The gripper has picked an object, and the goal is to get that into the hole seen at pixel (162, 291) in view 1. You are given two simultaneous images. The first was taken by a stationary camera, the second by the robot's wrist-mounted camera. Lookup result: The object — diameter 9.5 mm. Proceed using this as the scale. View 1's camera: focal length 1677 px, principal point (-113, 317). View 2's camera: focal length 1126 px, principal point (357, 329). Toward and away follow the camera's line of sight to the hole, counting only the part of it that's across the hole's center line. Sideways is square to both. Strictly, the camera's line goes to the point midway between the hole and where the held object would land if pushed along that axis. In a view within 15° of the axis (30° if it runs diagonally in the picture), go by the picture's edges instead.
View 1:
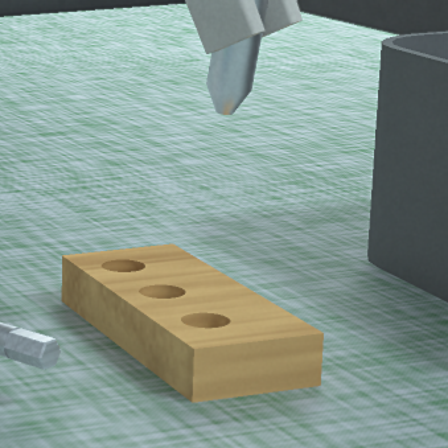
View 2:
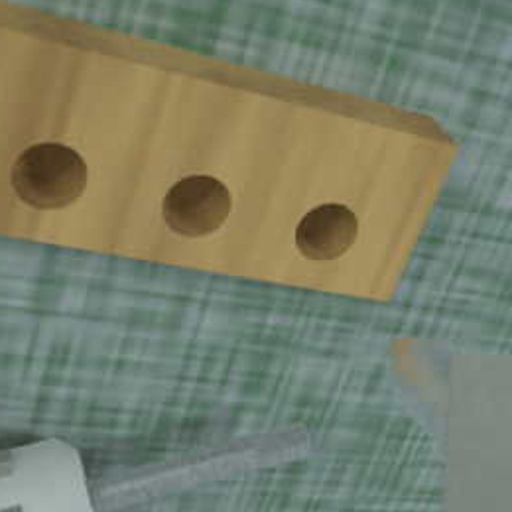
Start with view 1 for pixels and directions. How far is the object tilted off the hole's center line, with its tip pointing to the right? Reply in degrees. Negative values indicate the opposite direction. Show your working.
Tip at (224, 112)
10 mm back along its center line: (232, 66)
If it were straight, that would be at (226, 64)
The difference has a component of 6.3 px to the right
At about 4.9 px/mm, that's 6.3 / 4.9 = 1.3 mm
Its rear end leans asin(1.3 / 10) = 7° that way, so its tip points to the left
Answer: -7
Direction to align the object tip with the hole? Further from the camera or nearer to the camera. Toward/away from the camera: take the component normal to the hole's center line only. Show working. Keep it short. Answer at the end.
View 1: tip at (224, 112), hole at (162, 291)
View 2: tip at (401, 348), hole at (196, 206)
Let g be the gap along the axis, d the offset away from view 1's camera, and s the offset to the right in view 1
s ≈ 12.0 mm
In view 1 it looks 38.0 mm out along the axis: 0.95 g + 0.3 d = 38.0
In view 2 it looks 26.1 mm out along the axis: 0.51 g - 0.79 d - 0.35 s = 26.1
Solving: g = 43.3 mm, d = -10.4 mm
Answer: further
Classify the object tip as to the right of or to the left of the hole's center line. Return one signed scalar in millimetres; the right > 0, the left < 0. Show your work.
Tip at (224, 112), hole at (162, 291)
Gap along the axis ≈ 43.2 mm
Pushed straight in, it lands at (217, 307)
Its miss has a component of 55.1 px to the right
Scale that way ≈ 4.58 px/mm
Offset = 55.1 / 4.58 = 12.0 mm
Answer: 12.0
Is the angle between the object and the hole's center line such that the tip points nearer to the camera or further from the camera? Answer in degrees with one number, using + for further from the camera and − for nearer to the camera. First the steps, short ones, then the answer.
If it were straight, the object would be seen about 79° from end-on
It's seen about 72° from end-on
Its rear end leans 79 - 72 = 7° nearer to the camera, so its tip points further from the camera
Answer: 7
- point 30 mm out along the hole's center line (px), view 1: (165, 161)
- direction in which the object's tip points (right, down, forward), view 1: [-0.08, 0.89, 0.44]
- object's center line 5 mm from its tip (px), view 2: (423, 370)
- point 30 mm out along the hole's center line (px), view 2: (248, 315)
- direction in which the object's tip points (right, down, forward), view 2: [-0.49, -0.52, 0.70]
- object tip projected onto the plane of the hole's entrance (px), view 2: (299, 189)
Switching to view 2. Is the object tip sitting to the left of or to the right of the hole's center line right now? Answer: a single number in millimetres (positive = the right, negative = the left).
14.8
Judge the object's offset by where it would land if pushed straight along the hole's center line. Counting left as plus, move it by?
14.8 mm
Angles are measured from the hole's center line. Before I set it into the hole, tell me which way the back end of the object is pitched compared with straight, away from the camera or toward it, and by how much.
Away from the camera by 4°
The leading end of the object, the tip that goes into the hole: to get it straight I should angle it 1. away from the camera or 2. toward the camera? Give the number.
1
